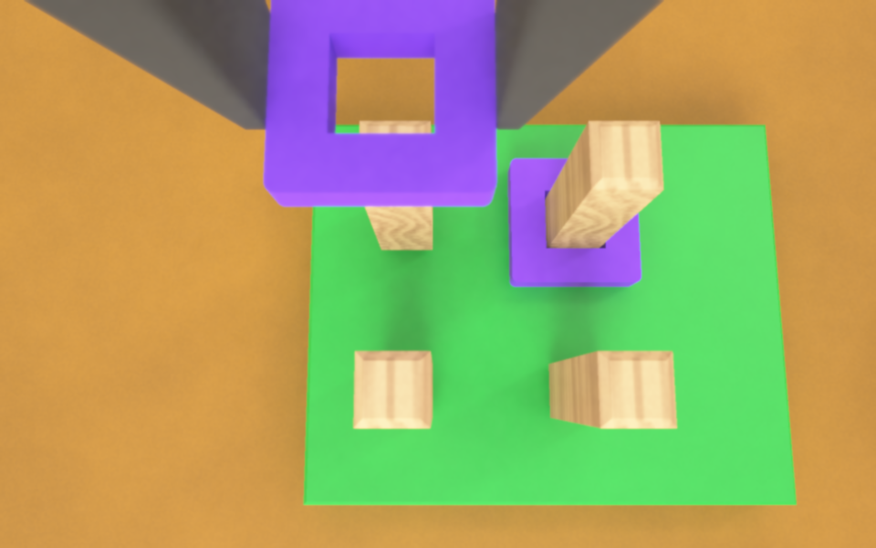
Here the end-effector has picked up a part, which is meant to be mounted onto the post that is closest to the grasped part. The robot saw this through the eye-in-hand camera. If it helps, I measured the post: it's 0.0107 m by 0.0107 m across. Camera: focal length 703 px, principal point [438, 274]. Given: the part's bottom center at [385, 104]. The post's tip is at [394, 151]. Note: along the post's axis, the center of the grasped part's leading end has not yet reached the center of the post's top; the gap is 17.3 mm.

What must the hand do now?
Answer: It's lined up and straight, so slide it straight on.
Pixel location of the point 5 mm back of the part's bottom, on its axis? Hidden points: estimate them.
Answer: [382, 87]
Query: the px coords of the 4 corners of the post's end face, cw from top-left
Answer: [367, 126], [421, 126], [421, 177], [366, 177]
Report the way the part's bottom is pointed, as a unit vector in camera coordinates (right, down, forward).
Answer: [0.00, 0.16, 0.99]
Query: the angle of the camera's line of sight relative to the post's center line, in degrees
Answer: 20
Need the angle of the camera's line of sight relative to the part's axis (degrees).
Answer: 23
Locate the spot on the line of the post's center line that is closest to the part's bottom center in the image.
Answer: [385, 104]
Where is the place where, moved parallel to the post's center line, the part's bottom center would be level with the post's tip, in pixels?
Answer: [394, 152]
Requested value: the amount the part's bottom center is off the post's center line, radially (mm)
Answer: 0.0
